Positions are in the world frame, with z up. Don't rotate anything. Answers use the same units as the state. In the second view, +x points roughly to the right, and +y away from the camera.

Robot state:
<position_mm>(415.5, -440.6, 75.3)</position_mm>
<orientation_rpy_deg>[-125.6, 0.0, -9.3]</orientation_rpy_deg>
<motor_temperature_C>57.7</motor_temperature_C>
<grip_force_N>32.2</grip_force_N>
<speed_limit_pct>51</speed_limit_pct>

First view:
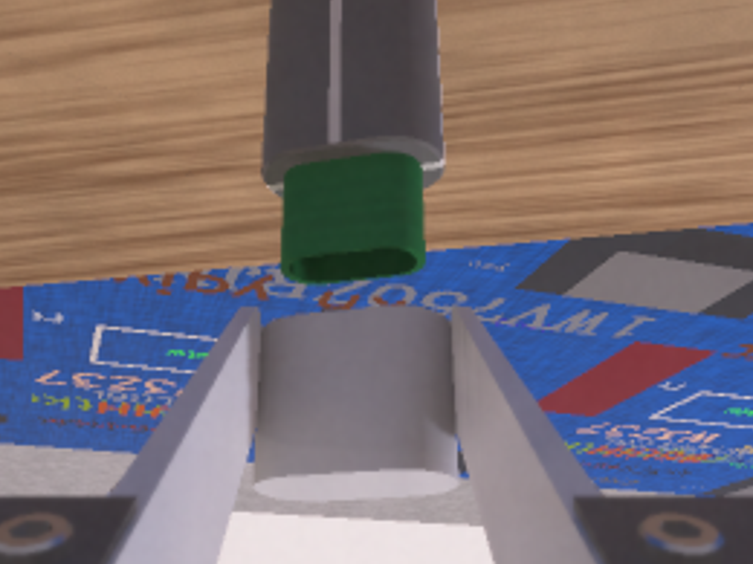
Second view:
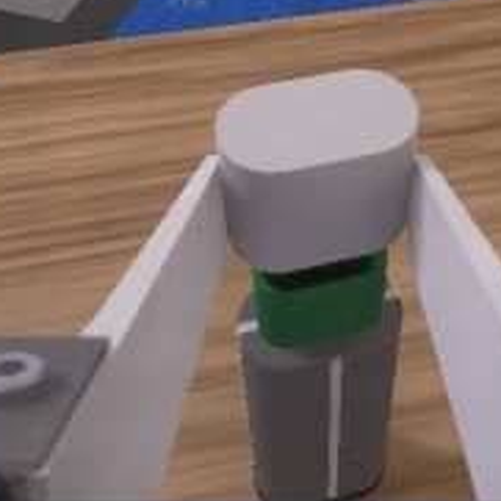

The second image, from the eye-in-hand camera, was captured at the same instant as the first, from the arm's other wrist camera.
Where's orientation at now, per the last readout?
[-125.6, 0.0, -9.3]
